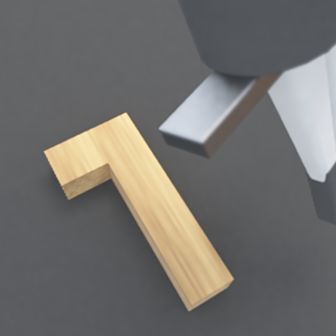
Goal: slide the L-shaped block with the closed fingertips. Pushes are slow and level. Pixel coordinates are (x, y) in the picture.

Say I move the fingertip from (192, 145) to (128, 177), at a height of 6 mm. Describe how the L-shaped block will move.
It slides, and turns counterclockwise by about 25° (seen from above).
